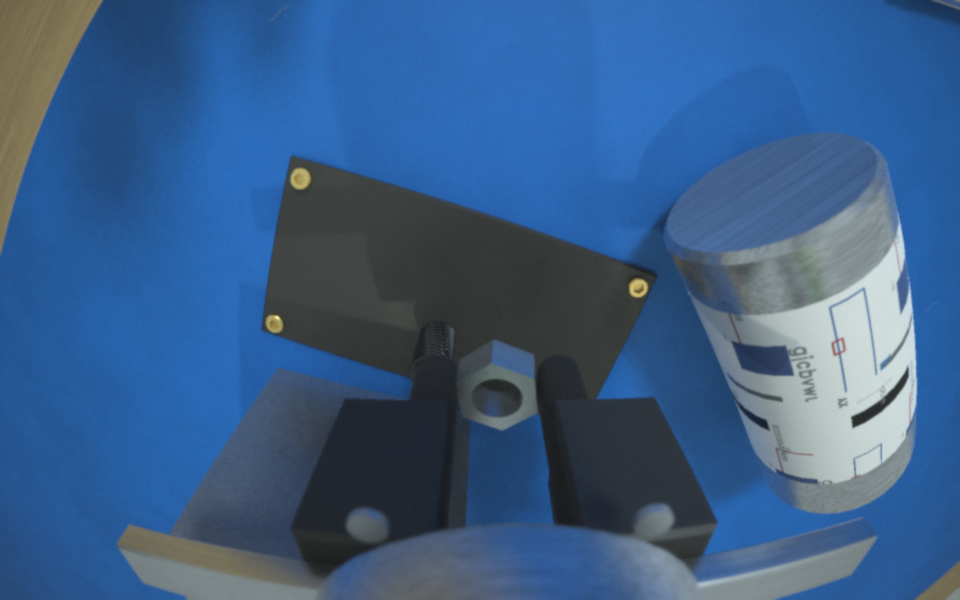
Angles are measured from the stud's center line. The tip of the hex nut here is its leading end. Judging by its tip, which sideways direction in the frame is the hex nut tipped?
Right
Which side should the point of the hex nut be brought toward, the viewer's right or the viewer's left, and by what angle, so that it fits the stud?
The viewer's left, 3.6°
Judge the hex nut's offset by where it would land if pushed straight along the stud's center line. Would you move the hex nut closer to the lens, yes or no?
No
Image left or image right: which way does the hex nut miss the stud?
Image right
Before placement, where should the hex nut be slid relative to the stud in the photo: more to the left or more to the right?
It should be slid more to the left.
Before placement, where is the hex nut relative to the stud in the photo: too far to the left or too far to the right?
It's too far to the right.
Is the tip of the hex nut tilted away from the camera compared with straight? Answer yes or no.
no
